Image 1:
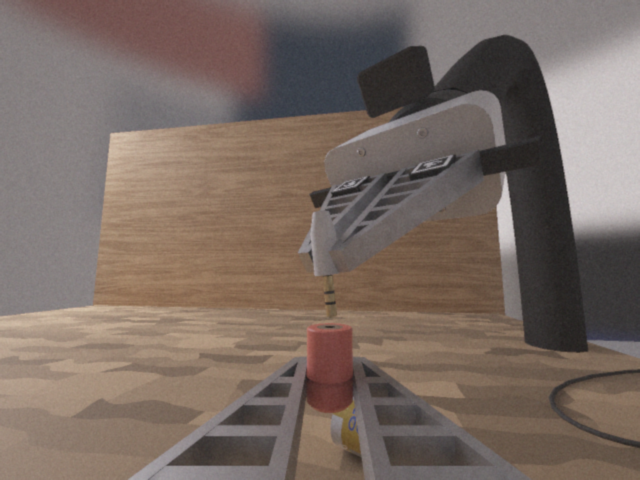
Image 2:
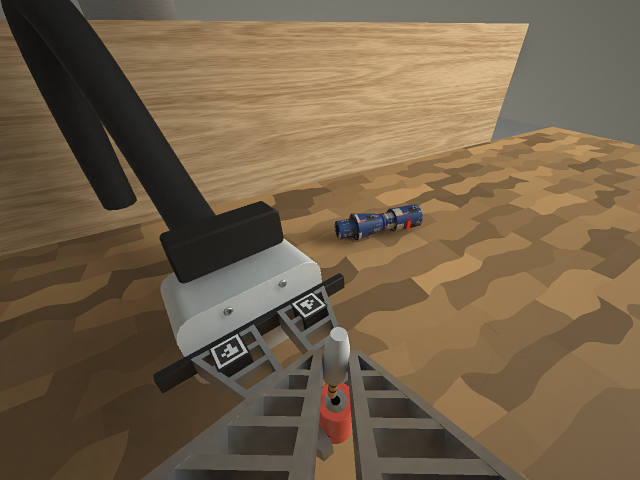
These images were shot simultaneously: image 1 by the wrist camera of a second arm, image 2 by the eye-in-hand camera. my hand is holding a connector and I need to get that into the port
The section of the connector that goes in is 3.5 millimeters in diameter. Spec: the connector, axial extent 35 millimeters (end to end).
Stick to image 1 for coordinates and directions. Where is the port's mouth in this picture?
[329, 327]
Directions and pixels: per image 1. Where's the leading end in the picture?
[332, 317]
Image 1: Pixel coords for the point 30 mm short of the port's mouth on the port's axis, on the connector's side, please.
[329, 237]
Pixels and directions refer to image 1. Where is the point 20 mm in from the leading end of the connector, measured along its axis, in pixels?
[325, 256]
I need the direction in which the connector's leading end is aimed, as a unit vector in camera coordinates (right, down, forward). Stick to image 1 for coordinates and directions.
[0.11, 0.99, -0.10]
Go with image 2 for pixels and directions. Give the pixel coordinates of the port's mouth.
[335, 400]
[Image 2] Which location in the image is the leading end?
[331, 394]
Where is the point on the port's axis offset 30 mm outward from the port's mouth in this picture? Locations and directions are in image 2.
[335, 359]
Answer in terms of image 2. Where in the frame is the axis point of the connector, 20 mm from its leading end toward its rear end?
[335, 363]
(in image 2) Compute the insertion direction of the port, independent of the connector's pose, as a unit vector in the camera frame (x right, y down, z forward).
[0.01, 0.80, 0.59]
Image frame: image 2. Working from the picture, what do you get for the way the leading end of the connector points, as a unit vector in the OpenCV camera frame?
[-0.06, 0.85, 0.52]
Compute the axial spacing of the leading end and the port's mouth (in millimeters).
3
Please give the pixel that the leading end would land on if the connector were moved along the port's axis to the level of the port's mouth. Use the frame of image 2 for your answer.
[331, 398]
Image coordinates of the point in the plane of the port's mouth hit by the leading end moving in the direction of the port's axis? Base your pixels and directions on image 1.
[332, 327]
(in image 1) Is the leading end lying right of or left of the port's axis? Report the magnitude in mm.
1 mm right
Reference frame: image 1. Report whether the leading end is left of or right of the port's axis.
right
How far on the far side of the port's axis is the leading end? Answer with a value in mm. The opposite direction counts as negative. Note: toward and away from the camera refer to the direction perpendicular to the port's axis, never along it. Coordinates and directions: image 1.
-1
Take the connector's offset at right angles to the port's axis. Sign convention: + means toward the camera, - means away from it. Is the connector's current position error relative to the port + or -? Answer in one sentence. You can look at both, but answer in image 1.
The error is +.
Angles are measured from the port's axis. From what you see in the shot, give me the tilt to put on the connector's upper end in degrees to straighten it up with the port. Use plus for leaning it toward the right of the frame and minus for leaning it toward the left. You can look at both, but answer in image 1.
6°
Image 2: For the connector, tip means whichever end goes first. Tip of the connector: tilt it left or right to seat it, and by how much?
Right by 4°
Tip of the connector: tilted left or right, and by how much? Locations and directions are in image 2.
Left by 4°
